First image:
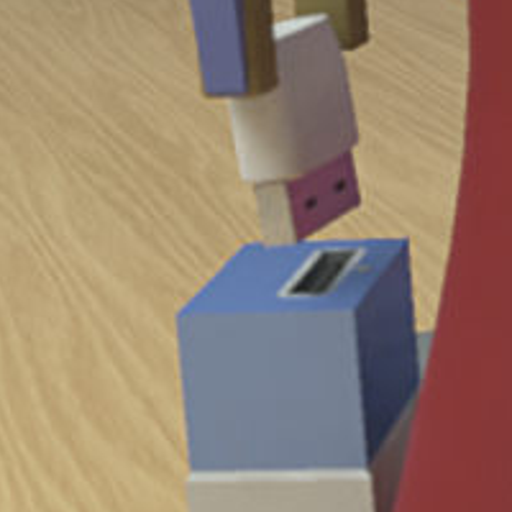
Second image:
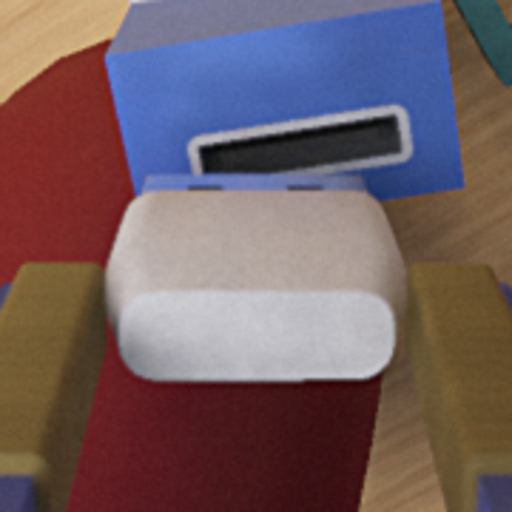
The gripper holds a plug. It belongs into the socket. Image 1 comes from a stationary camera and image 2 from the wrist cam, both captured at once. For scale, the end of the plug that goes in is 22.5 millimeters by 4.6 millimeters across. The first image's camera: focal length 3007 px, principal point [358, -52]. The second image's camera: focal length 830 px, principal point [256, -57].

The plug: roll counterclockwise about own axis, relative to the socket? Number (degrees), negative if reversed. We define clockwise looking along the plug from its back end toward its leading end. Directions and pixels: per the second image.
-10
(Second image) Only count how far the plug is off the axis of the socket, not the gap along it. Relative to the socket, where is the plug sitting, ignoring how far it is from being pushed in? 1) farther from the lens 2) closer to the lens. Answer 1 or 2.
1
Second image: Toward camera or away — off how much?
1.3 mm away from the camera.
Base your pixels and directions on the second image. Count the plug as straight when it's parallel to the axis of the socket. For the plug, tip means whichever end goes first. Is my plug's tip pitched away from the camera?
Yes.
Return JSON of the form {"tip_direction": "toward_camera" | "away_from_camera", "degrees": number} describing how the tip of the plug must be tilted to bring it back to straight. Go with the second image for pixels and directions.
{"tip_direction": "toward_camera", "degrees": 6}
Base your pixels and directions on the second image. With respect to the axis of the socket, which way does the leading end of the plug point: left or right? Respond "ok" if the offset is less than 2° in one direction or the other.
ok
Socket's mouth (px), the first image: [323, 272]
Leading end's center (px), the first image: [314, 226]
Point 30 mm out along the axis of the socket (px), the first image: [303, 42]
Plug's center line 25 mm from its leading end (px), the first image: [278, 32]
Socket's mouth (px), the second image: [300, 149]
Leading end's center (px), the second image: [254, 195]
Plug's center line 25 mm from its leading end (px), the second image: [256, 333]
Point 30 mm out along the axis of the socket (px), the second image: [320, 328]
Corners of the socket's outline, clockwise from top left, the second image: [196, 145], [397, 113], [403, 153], [204, 184]
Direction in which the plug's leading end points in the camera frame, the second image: [-0.01, -0.11, 0.99]
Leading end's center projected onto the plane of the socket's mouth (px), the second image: [255, 161]
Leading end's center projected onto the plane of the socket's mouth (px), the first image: [319, 282]
